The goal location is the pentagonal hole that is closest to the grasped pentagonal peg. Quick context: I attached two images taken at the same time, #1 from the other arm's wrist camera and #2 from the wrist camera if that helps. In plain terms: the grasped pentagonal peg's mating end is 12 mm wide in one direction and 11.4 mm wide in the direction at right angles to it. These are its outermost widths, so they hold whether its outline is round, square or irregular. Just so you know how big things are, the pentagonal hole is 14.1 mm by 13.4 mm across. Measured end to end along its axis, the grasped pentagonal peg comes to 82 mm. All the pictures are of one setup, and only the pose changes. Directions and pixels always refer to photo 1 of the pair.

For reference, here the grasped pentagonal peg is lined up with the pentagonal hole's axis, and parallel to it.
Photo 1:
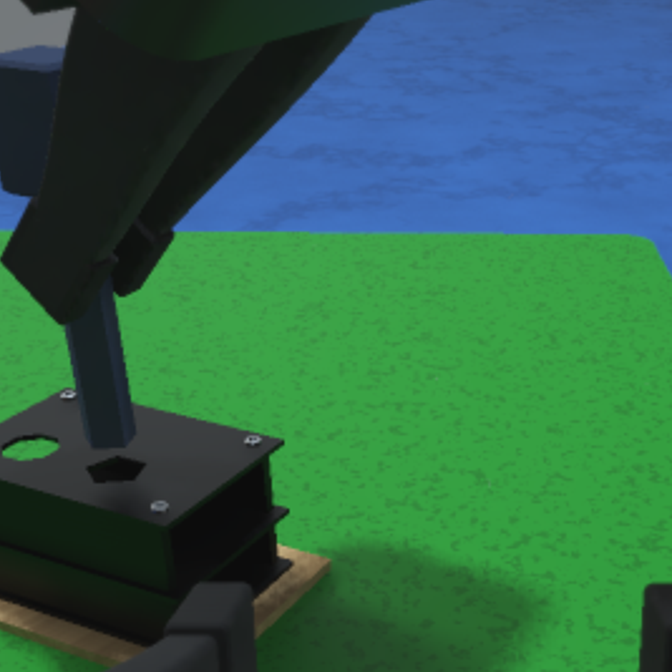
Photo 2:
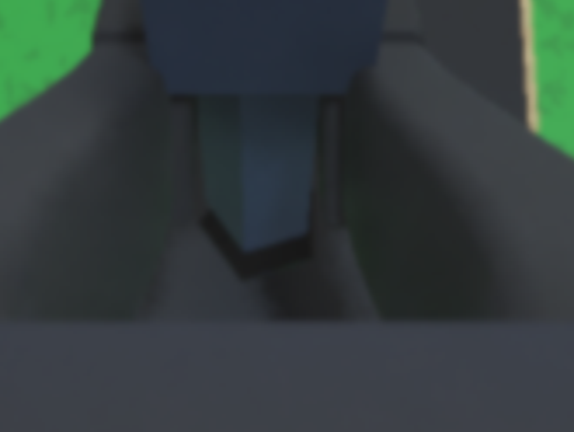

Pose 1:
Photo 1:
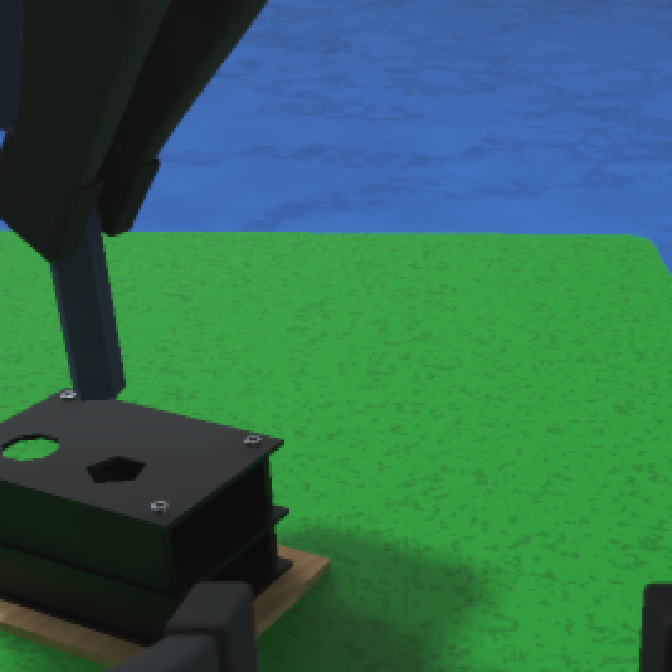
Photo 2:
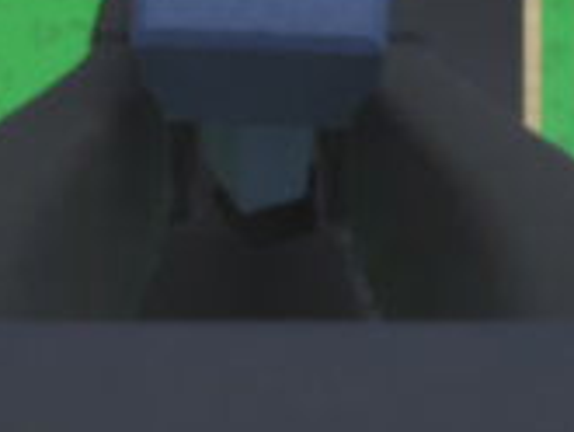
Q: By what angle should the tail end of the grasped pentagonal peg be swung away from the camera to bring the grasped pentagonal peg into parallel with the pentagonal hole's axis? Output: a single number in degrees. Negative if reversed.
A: 0
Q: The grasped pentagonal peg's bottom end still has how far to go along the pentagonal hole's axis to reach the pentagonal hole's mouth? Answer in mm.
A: 20.5 mm

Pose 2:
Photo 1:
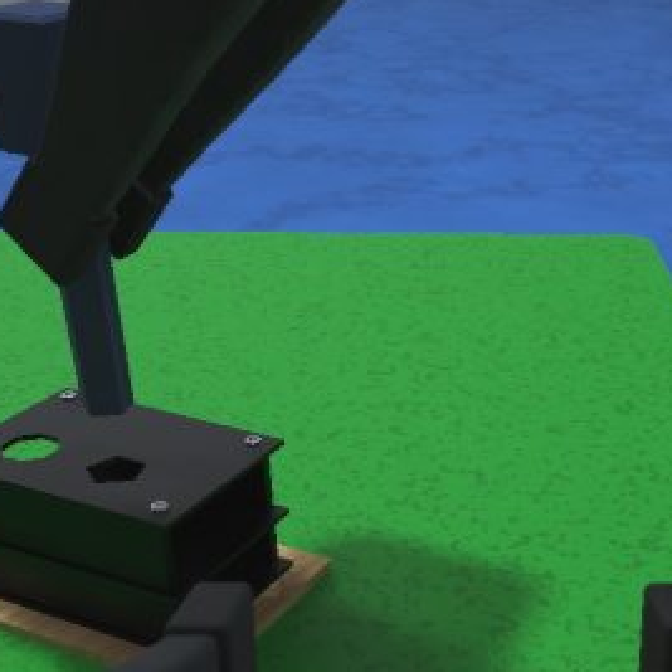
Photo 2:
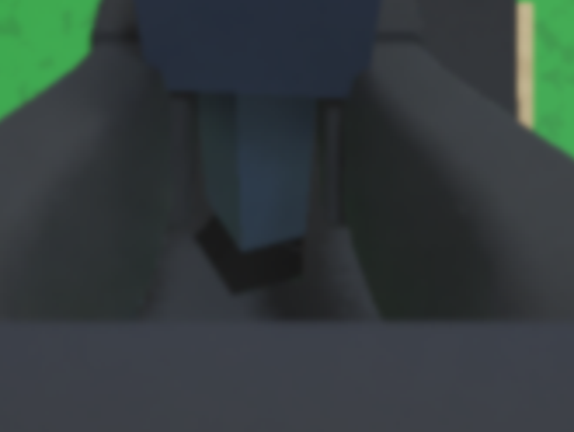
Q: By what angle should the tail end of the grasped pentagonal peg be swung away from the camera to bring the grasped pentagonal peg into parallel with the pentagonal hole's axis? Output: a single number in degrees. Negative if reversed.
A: 0
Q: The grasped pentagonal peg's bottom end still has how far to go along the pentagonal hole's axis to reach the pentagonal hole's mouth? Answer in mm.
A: 16.0 mm

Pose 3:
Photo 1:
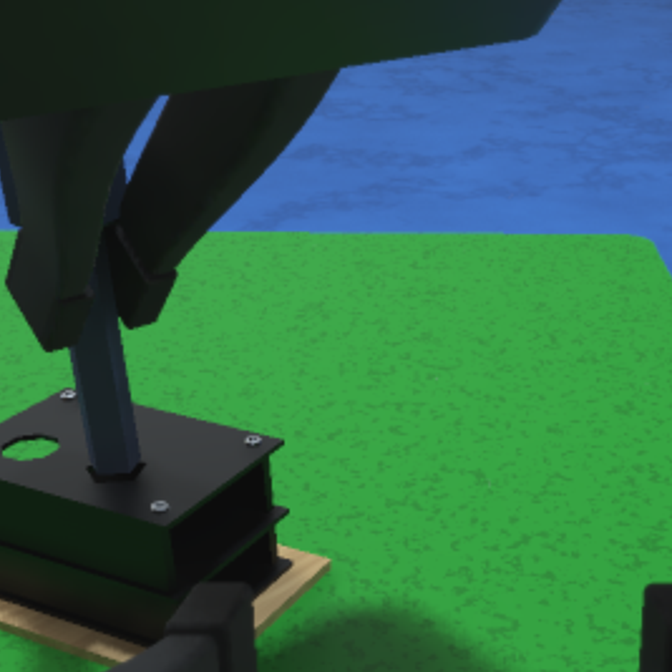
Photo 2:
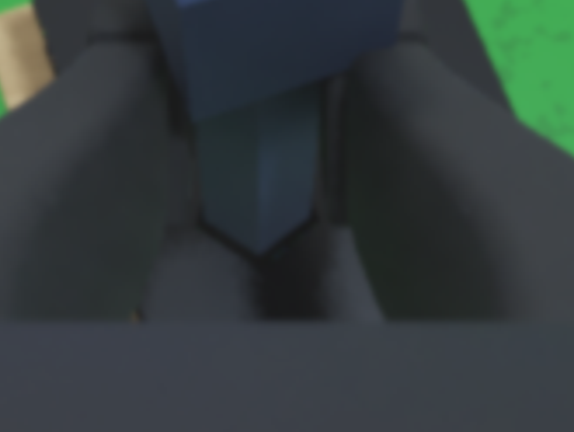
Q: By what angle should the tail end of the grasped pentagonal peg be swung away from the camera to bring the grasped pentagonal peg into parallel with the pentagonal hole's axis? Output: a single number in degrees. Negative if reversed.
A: 0
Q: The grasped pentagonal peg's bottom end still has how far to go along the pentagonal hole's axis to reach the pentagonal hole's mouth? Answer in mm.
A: 1.6 mm
